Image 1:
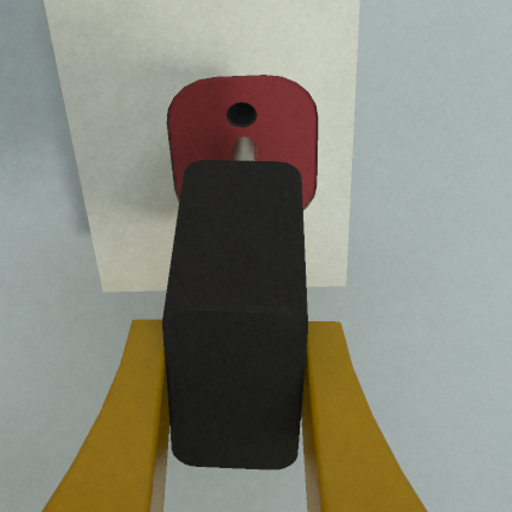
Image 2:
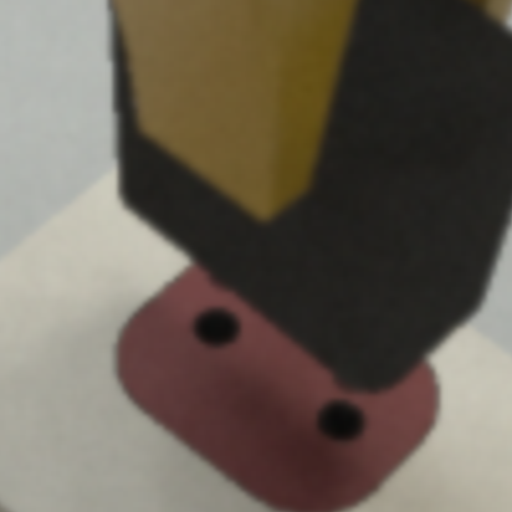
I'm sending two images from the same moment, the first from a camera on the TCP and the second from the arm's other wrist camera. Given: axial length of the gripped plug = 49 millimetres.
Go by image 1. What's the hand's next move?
Roll the gripped plug 2.8° counterclockwise, as seen from its rear end. Then push it straight in.
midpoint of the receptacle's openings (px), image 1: (243, 154)
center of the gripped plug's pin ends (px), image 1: (244, 186)
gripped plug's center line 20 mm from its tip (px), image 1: (240, 258)
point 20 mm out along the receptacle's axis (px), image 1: (244, 220)
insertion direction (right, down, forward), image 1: [0.03, -0.61, 0.80]
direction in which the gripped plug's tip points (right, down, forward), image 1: [0.06, -0.61, 0.79]
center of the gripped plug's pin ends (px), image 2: (287, 327)
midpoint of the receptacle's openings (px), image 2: (278, 372)
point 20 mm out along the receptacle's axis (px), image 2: (294, 269)
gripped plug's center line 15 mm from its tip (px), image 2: (298, 246)
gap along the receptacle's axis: 9.6 mm
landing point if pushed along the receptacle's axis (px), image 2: (280, 374)
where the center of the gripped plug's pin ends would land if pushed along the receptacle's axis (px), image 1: (243, 156)
